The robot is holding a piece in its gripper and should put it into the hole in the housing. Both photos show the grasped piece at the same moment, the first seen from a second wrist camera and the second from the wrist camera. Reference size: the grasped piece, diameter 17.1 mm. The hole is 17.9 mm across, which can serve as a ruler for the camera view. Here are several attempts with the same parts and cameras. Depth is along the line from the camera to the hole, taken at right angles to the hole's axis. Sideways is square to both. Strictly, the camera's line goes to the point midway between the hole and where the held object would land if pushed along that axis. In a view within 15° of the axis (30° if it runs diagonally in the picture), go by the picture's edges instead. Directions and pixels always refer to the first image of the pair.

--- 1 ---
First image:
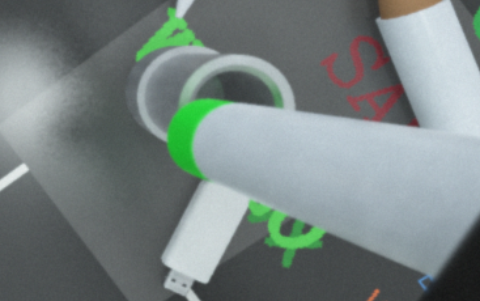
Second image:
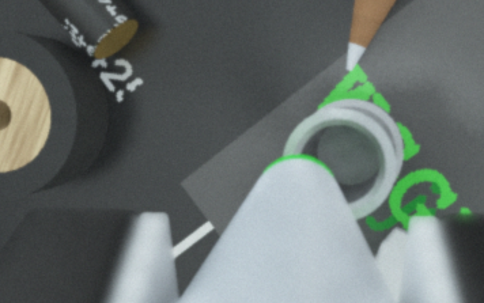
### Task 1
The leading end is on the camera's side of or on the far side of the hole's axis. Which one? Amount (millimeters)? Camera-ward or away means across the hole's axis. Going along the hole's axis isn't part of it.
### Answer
Camera's side, 5.8 mm
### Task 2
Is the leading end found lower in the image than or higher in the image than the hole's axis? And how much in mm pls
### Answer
Lower, 8.2 mm
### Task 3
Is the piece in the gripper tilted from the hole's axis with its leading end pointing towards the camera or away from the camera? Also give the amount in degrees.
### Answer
Towards, 7 degrees
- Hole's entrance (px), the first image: (235, 109)

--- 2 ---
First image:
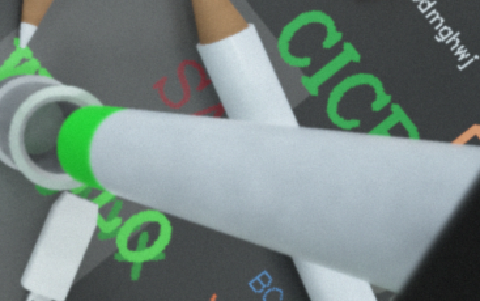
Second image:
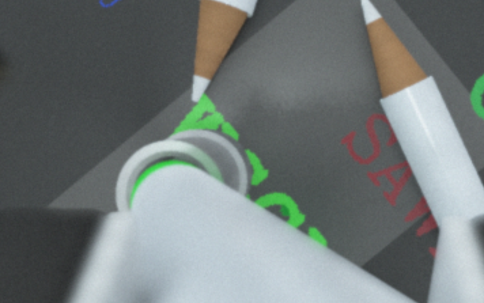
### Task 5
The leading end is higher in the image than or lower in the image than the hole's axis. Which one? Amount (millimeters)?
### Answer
Higher, 0.2 mm
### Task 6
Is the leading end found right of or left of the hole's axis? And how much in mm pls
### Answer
Right, 3.2 mm
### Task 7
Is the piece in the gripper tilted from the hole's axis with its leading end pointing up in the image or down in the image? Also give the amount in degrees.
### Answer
0 degrees
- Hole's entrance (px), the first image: (61, 138)

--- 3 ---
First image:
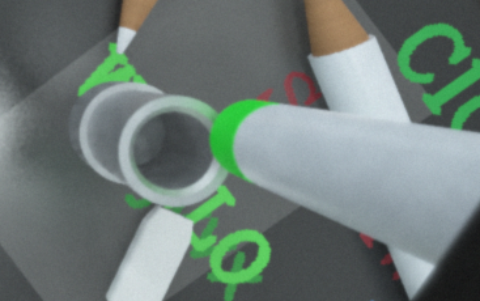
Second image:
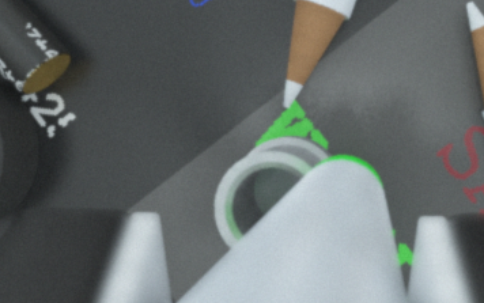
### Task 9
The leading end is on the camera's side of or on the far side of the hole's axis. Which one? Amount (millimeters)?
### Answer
Far side, 13.7 mm
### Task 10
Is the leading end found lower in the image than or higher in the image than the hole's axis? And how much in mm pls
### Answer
Higher, 7.7 mm
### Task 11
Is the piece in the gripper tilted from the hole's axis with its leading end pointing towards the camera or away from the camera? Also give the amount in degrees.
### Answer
Away, 2 degrees
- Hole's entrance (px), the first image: (175, 151)

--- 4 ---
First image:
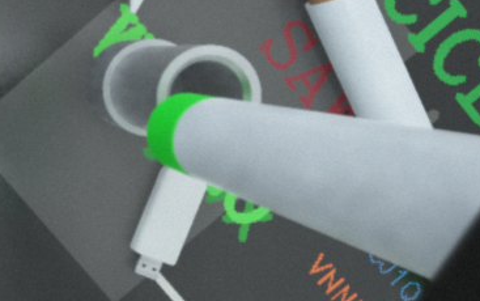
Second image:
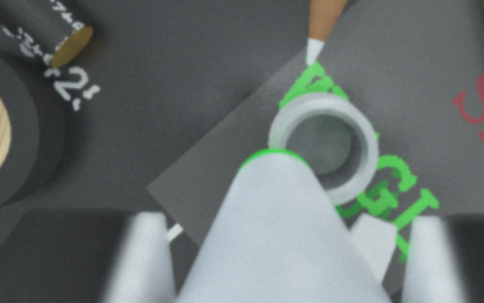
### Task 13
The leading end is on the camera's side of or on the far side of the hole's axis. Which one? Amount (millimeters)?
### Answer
Camera's side, 9.0 mm
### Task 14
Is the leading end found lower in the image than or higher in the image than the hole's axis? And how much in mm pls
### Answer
Lower, 8.9 mm
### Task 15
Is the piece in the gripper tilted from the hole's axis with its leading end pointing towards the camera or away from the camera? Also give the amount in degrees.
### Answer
Towards, 3 degrees
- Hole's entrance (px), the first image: (208, 97)

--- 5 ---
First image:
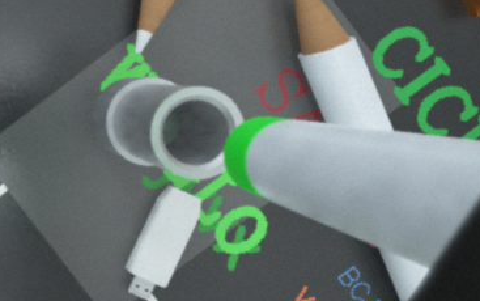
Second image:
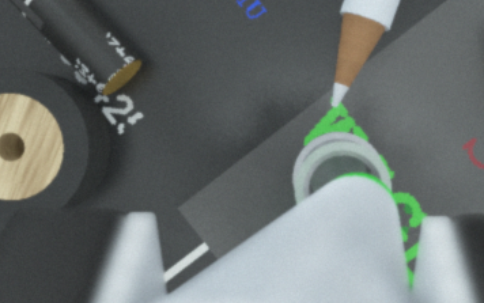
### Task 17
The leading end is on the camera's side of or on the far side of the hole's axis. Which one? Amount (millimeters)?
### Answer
Far side, 2.3 mm
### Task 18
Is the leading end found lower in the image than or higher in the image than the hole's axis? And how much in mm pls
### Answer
Lower, 1.4 mm
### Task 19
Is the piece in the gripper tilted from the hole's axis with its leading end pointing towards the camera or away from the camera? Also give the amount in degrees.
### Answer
Away, 6 degrees
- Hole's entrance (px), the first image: (197, 133)
